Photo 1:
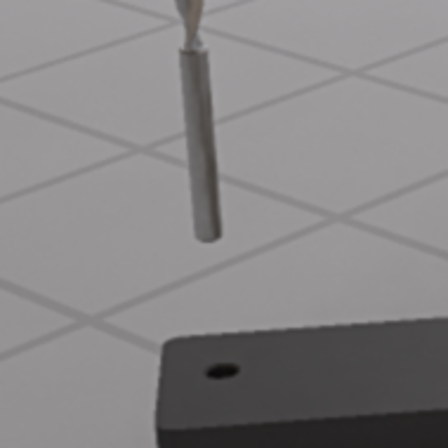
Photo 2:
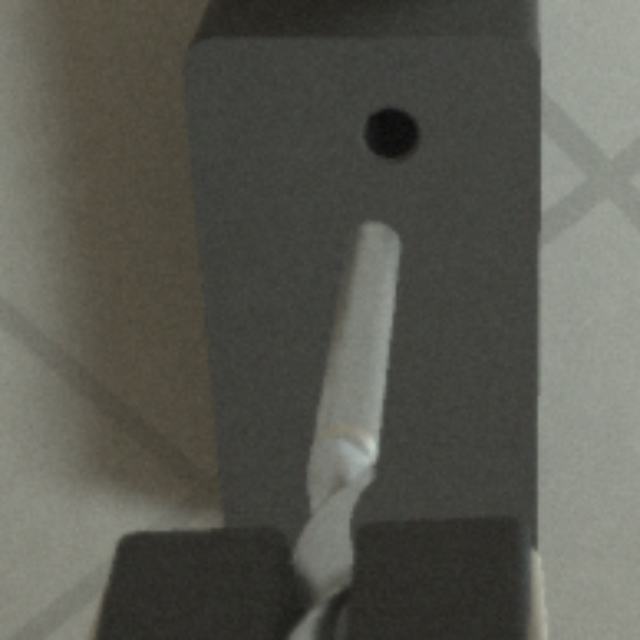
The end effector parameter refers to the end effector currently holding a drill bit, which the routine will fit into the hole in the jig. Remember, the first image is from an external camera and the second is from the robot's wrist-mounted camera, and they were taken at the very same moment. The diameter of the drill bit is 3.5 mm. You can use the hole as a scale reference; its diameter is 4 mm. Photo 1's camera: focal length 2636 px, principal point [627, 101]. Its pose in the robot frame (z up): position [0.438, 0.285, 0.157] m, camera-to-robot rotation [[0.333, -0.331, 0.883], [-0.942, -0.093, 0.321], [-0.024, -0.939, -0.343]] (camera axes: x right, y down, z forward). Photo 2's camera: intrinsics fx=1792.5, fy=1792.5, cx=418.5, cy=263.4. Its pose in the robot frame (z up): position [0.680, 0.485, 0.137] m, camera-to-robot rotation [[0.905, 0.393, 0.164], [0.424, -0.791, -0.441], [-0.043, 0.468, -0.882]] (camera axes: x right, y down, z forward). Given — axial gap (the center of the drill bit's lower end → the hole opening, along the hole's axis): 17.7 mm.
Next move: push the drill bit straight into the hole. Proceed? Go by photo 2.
Yes. It's lined up and straight, so slide it straight in.
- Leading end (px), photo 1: [209, 238]
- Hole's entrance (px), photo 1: [221, 370]
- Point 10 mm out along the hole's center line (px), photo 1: [215, 296]
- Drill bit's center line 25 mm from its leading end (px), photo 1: [192, 42]
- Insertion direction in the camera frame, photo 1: [0.02, 0.94, 0.34]
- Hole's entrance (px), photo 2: [389, 135]
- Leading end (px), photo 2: [374, 243]
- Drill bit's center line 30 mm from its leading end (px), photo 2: [335, 517]
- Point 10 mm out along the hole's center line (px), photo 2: [381, 194]
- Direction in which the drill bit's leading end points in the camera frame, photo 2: [0.04, -0.47, 0.88]
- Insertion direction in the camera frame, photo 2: [0.04, -0.47, 0.88]
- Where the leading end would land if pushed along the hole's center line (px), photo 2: [389, 133]
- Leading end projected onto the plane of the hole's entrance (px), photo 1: [220, 370]
